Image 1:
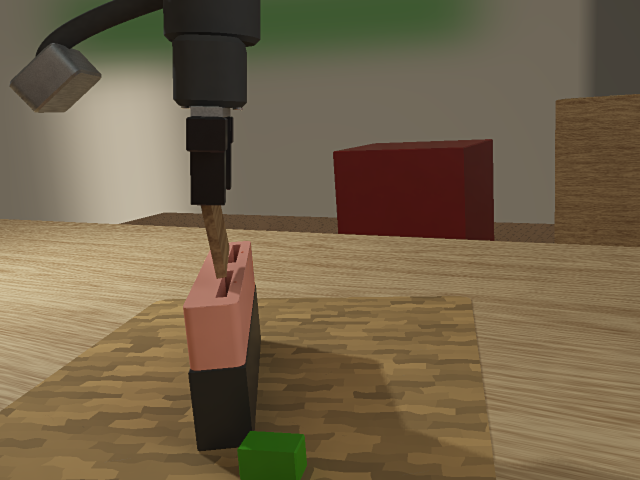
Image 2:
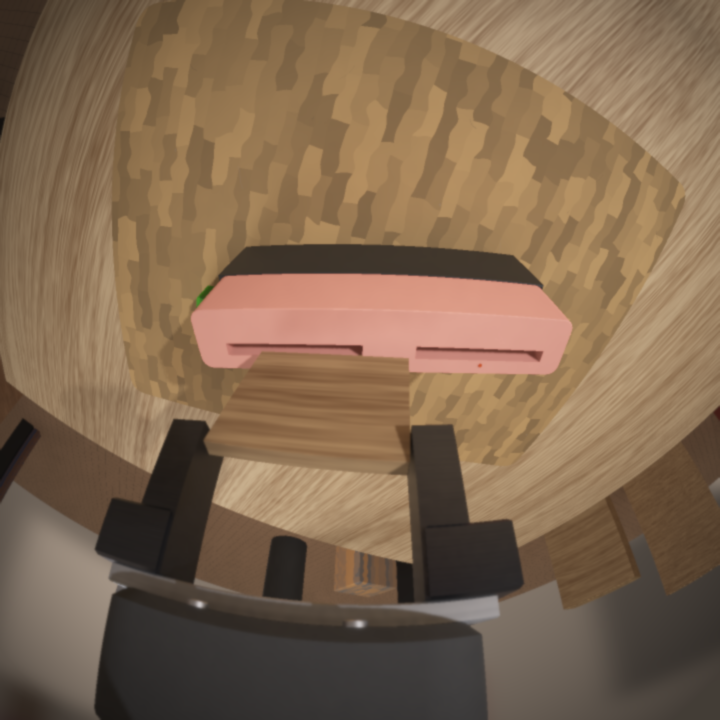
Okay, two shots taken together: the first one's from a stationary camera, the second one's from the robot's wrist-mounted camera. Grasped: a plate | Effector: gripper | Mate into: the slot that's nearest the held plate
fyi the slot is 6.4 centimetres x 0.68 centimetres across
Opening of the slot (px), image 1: (225, 283)
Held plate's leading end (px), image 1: (223, 262)
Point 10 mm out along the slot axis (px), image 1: (223, 268)
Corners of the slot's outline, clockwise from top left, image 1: (224, 271), (233, 270), (226, 296), (215, 297)
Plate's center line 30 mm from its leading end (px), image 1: (214, 219)
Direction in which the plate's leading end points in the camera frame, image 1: [0.15, 0.94, 0.30]
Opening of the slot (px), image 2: (292, 350)
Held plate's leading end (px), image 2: (333, 360)
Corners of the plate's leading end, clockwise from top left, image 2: (262, 350), (409, 357), (408, 370), (264, 362)
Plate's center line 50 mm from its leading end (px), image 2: (304, 445)
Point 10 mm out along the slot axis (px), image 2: (287, 363)
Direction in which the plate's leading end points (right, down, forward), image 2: [0.09, -0.53, 0.84]
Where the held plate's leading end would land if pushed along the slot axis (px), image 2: (334, 347)
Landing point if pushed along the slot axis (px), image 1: (225, 275)
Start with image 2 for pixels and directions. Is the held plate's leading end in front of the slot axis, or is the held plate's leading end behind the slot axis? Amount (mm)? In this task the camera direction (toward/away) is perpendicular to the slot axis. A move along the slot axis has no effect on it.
In front, 6.8 mm
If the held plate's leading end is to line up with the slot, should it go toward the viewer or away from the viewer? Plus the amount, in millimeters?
Away, 6.8 mm
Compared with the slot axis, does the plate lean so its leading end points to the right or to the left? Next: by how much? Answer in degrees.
Right, 6°
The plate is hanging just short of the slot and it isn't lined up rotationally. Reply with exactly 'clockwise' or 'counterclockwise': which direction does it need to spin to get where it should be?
clockwise
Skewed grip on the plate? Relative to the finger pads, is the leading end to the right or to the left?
Right
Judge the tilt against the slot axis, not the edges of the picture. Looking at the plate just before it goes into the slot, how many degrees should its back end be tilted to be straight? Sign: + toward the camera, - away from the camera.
-4°
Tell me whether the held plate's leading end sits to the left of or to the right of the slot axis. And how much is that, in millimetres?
Right, 18.5 mm
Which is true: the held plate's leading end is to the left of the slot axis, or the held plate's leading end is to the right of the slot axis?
Right
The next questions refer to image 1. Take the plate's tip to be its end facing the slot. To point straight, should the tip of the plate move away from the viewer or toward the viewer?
toward
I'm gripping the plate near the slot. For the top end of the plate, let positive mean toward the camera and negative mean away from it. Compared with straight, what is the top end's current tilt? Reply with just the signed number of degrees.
5
